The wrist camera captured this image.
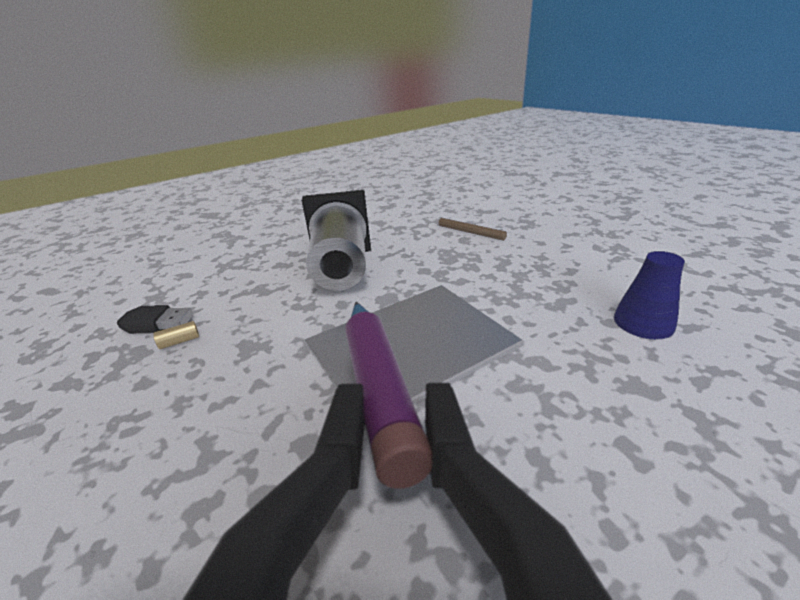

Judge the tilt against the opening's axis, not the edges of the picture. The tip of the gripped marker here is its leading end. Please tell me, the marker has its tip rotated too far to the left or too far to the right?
Too far to the left.
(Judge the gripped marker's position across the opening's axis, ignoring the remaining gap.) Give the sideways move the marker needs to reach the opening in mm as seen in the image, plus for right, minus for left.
-10 mm
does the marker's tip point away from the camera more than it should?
yes
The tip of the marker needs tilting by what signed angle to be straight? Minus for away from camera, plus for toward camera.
+7°
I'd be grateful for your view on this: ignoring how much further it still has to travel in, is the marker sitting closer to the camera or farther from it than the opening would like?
farther
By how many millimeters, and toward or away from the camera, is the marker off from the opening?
7 mm away from the camera.
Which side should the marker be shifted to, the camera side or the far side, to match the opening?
The camera side, 7 mm.
